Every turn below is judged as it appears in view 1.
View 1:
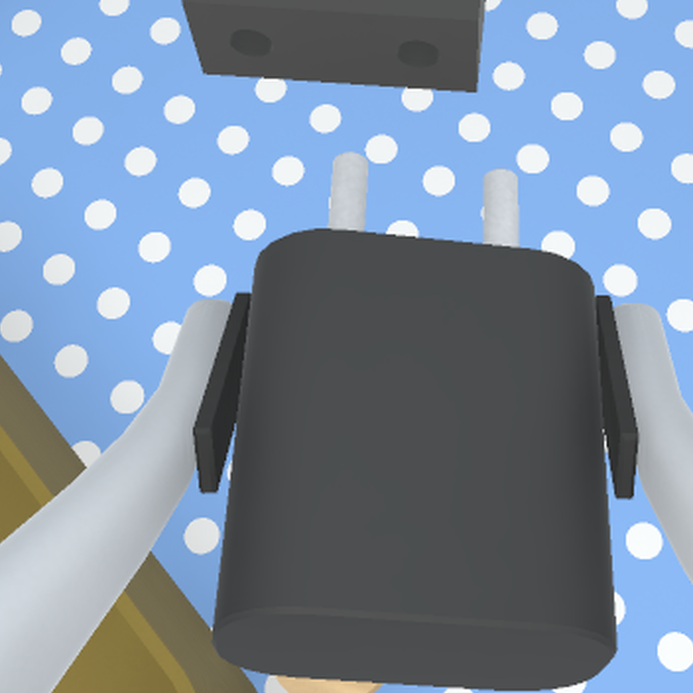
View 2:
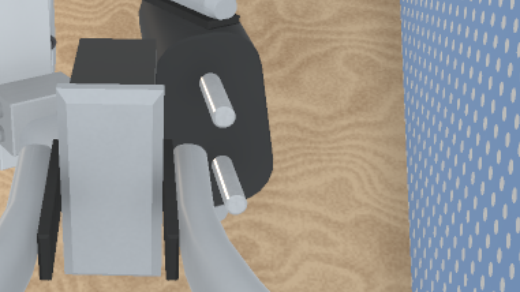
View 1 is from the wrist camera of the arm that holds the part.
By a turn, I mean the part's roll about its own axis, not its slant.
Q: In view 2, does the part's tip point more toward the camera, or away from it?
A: toward
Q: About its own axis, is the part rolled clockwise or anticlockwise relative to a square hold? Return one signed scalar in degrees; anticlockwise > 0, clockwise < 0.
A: -9
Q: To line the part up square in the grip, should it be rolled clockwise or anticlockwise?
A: anticlockwise
